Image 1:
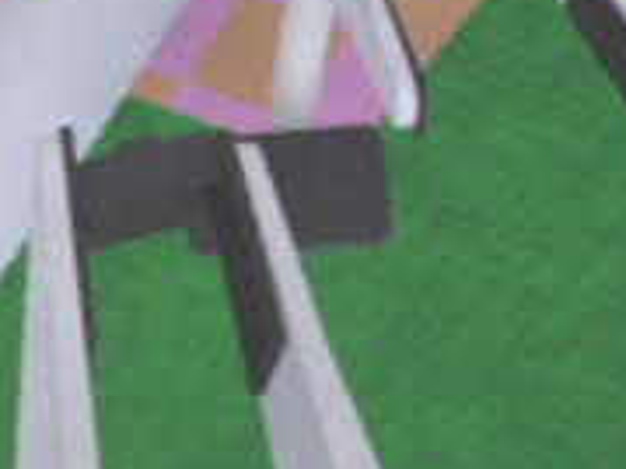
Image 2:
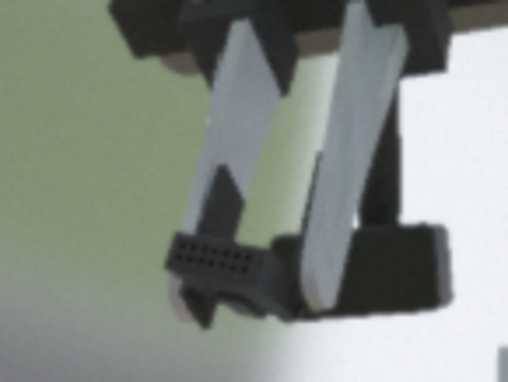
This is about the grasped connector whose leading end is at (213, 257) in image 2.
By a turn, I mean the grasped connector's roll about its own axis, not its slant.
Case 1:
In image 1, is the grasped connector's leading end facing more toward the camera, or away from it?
away

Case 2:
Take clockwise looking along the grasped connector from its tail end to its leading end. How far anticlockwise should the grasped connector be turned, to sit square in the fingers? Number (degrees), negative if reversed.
-17
